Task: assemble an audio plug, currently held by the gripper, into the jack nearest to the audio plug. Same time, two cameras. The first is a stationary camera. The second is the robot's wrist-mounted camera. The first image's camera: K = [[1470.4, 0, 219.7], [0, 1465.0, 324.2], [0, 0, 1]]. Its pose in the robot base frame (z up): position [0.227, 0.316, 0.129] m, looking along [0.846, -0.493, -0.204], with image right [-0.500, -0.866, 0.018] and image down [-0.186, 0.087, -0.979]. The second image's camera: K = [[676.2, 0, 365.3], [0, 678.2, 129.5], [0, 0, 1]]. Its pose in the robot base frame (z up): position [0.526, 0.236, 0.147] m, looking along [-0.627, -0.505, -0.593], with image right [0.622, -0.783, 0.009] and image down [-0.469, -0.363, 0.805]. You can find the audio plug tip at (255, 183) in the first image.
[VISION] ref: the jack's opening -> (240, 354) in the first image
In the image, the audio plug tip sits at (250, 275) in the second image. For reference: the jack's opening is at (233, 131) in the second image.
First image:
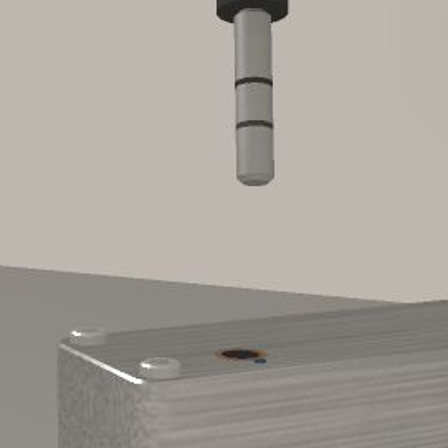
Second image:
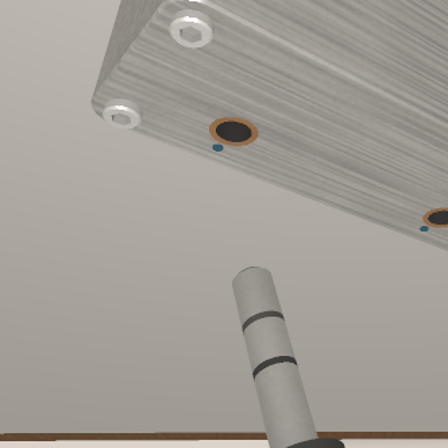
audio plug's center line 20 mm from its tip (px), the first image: (253, 68)
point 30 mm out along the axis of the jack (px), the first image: (244, 176)
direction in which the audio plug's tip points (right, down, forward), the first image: [0.01, 0.99, -0.15]
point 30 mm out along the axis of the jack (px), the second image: (213, 285)
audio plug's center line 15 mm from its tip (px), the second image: (272, 359)
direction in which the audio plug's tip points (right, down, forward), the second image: [-0.32, -0.66, 0.68]
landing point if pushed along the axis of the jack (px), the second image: (264, 131)
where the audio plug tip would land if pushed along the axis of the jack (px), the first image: (251, 347)

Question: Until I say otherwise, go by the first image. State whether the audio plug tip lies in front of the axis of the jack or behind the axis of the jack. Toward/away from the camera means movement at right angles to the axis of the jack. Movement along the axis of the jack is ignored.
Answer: behind

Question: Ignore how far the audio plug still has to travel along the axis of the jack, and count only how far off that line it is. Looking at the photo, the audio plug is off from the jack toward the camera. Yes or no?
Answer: No

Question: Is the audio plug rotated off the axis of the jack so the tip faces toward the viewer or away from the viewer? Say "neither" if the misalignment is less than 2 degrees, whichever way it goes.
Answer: toward

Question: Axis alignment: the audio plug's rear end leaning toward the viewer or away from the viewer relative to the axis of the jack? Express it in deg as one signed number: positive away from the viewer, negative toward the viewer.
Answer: +21

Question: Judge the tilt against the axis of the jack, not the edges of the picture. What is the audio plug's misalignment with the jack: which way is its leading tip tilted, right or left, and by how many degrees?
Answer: Right, 2 degrees
